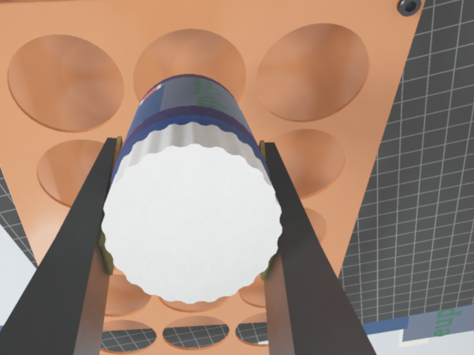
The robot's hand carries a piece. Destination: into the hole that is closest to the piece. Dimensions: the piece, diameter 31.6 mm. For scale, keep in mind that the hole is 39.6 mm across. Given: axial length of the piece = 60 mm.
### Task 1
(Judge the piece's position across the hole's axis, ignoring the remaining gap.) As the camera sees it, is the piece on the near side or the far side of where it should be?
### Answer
the near side
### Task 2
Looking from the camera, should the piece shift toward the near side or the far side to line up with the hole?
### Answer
Far side
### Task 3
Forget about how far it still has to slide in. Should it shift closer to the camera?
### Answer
No
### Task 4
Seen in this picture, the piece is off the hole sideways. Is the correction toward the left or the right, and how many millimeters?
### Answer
Toward the right, 1.8 mm
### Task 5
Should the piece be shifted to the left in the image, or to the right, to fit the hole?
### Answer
It should be shifted to the right.
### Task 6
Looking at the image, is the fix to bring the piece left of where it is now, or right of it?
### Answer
The fix is to bring it right.
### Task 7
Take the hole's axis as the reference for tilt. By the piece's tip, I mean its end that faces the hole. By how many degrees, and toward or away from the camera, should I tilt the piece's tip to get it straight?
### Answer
20 degrees, toward the camera.
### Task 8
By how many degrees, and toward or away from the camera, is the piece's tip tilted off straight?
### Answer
20 degrees, away from the camera.
